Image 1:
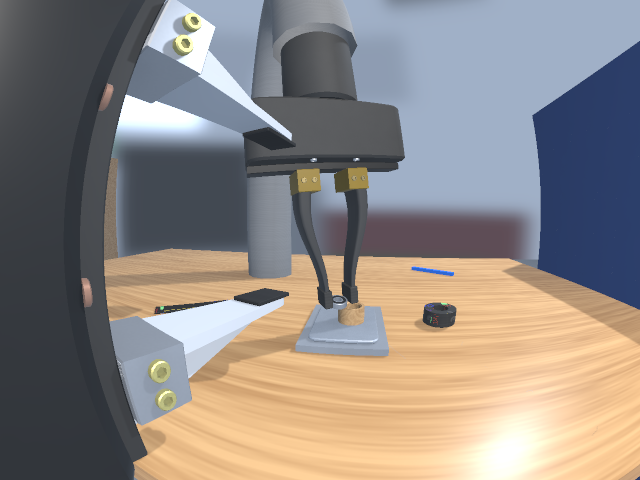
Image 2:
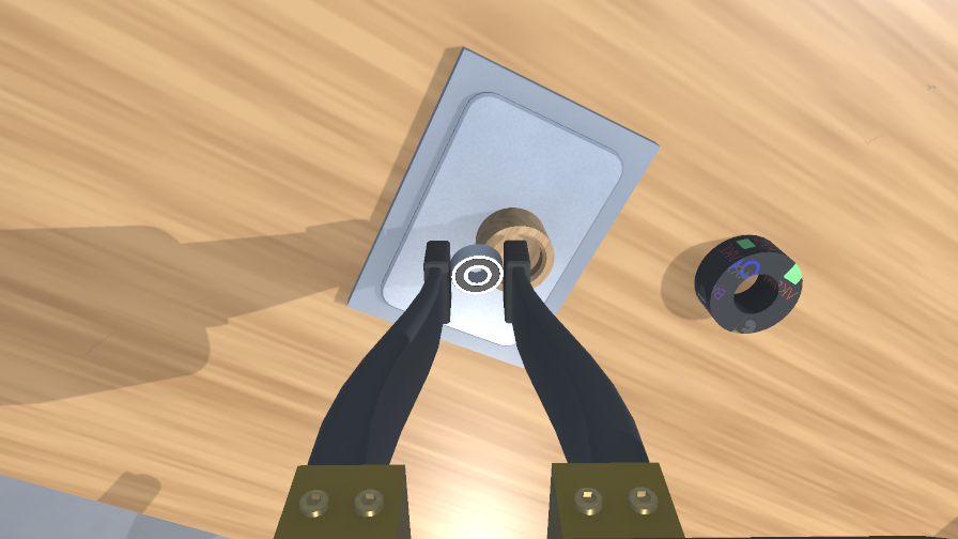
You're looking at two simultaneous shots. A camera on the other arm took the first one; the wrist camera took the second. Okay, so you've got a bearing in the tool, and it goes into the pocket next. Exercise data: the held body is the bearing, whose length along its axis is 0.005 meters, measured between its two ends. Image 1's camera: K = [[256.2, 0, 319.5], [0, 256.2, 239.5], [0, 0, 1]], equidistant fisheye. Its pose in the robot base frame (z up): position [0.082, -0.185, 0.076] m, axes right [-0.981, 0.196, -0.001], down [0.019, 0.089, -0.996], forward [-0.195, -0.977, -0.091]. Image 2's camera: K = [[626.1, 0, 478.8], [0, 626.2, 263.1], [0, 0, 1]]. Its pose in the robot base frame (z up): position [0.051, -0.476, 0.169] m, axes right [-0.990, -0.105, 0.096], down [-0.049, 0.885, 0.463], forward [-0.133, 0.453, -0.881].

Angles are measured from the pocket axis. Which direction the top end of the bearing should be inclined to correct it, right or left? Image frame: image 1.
It should be inclined to the left.
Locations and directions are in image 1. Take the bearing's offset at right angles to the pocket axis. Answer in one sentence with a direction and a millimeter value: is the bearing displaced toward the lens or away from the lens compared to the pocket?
It is displaced 4.7 mm toward the lens.
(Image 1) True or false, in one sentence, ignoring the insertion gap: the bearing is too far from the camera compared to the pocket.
False, it is not too far from the camera.
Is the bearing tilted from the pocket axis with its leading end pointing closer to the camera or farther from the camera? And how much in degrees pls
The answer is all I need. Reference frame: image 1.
Farther, 12°
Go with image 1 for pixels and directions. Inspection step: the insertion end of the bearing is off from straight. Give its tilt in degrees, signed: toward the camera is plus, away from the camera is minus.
-12°
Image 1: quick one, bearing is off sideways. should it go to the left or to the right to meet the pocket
to the right
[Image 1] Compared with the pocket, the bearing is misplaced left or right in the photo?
Left
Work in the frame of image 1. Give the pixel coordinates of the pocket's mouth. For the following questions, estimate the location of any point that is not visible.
x=351, y=305
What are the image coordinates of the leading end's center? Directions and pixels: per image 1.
x=337, y=304
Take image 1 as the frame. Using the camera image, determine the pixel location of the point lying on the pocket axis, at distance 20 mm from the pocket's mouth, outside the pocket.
x=352, y=283
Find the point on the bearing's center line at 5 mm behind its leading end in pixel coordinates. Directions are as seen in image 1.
x=338, y=299
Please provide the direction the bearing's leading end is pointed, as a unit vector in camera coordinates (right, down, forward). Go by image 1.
[-0.06, 0.95, 0.30]
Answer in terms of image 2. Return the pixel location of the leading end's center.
x=476, y=264
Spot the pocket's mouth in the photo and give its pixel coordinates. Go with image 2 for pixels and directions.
x=517, y=260
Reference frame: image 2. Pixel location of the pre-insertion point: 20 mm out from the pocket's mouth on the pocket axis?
x=527, y=292
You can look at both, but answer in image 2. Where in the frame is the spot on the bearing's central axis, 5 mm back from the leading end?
x=477, y=275
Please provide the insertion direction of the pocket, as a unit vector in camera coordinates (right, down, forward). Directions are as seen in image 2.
[-0.10, -0.46, 0.88]
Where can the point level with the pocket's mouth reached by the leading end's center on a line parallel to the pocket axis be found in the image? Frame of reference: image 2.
x=475, y=260
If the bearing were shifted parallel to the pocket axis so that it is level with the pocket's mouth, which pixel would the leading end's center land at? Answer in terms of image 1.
x=337, y=307
